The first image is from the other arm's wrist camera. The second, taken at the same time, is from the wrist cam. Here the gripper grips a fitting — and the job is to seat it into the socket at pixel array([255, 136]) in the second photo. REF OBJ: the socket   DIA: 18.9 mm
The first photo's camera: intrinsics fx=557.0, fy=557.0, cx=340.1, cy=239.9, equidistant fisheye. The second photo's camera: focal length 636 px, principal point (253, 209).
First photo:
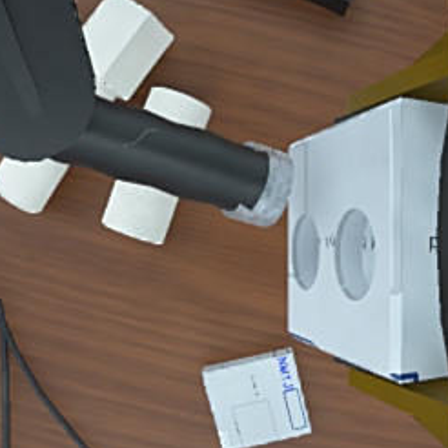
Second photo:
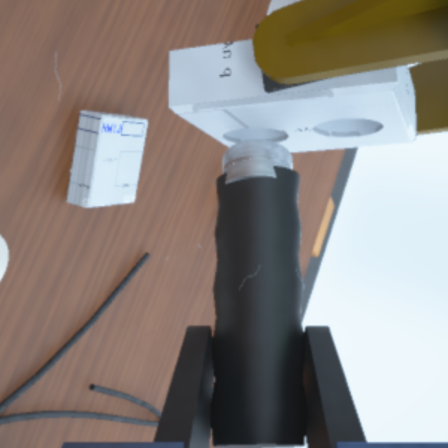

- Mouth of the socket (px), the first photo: (304, 252)
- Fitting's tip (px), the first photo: (276, 191)
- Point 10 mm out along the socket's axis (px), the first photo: (265, 252)
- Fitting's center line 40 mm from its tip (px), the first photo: (109, 138)
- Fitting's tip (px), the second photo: (257, 156)
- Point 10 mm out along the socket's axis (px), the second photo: (255, 171)
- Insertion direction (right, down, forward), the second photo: [0.00, -0.99, 0.15]
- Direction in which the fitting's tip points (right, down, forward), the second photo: [0.00, -0.92, 0.40]
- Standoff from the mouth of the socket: 9.2 mm
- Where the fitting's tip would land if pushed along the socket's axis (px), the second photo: (257, 121)
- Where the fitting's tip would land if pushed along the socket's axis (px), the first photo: (312, 192)
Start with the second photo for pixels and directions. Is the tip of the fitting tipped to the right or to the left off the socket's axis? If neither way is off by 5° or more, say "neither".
neither
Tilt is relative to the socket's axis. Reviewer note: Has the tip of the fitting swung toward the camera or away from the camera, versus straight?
The tip has swung 15° away from the camera.
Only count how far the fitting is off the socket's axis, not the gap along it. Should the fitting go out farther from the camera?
Yes
